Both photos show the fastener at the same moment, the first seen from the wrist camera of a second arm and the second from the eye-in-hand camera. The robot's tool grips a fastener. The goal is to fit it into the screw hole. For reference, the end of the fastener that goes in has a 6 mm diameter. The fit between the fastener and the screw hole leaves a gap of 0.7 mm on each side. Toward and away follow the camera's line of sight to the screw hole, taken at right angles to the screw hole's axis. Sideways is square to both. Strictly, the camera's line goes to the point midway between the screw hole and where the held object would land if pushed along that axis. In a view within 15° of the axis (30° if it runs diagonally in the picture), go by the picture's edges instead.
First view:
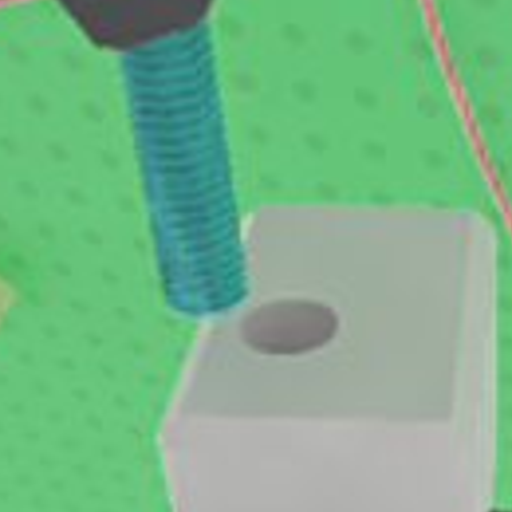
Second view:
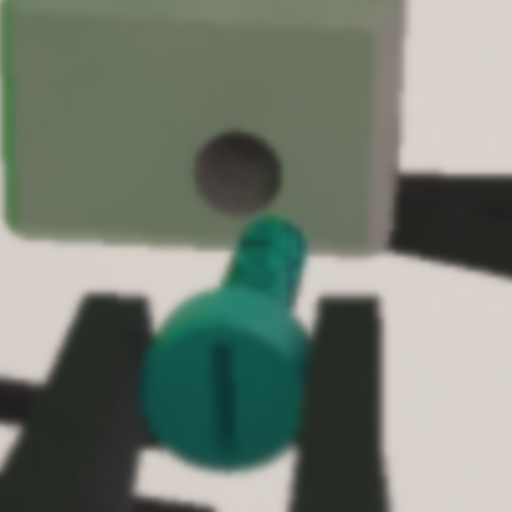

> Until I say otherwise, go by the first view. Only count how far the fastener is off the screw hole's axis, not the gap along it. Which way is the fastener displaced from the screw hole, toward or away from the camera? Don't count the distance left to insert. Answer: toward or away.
toward
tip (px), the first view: (207, 296)
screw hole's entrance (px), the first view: (289, 325)
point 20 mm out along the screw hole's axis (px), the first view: (256, 68)
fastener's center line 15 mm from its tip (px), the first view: (172, 93)
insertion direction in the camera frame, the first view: [-0.01, 0.78, 0.63]
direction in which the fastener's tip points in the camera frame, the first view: [-0.01, 0.78, 0.63]
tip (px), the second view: (273, 248)
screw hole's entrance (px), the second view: (237, 174)
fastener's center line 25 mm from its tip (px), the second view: (232, 372)
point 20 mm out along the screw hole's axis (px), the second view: (201, 254)
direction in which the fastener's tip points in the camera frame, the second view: [0.03, -0.30, 0.95]
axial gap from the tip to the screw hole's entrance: 4.8 mm
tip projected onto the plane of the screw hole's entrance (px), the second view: (279, 229)
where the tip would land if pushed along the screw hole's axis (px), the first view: (216, 352)
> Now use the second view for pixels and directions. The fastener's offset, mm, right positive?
4.9 mm
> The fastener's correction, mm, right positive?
-4.9 mm
